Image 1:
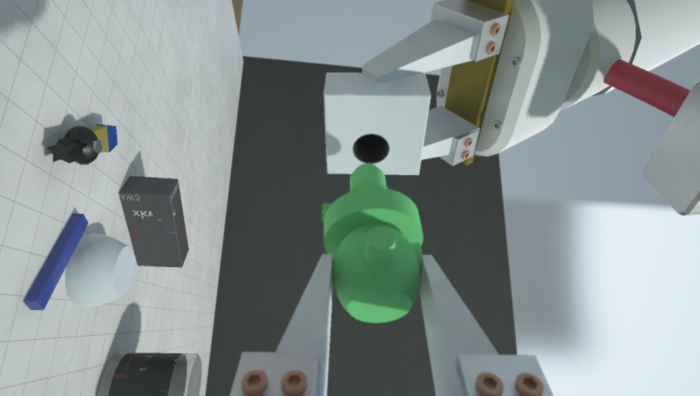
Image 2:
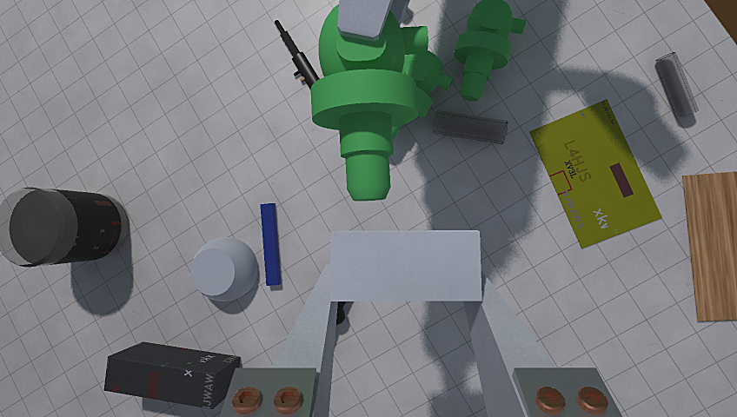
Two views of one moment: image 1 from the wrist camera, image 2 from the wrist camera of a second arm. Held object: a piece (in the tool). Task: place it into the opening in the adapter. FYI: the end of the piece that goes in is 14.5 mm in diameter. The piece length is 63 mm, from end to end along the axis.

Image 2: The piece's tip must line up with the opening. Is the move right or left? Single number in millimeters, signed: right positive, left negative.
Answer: +4.0
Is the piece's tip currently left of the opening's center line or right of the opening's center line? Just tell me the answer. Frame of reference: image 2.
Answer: Left
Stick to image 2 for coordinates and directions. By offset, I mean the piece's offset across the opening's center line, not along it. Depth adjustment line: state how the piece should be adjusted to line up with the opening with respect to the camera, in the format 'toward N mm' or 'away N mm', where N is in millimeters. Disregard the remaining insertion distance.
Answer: toward 1.8 mm
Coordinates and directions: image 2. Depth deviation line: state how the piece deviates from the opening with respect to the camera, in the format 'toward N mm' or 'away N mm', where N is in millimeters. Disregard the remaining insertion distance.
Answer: away 1.8 mm
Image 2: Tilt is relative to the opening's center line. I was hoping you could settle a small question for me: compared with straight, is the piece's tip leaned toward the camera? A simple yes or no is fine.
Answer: No
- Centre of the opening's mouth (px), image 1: (371,149)
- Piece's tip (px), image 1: (366,173)
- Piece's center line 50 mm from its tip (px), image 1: (376,273)
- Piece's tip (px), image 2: (369,199)
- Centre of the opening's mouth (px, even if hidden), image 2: (381,234)
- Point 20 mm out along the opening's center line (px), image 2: (381,173)
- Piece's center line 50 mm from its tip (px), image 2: (361,51)
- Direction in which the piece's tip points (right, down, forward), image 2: [0.05, 1.00, -0.05]
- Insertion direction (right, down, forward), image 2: [0.00, 0.99, -0.11]
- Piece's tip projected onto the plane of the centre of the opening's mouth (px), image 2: (369,234)
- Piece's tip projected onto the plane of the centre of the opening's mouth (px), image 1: (366,156)
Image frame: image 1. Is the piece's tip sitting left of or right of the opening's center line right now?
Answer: Left
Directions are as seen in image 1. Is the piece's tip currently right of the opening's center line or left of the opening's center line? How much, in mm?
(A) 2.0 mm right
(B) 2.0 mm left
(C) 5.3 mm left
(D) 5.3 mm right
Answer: B
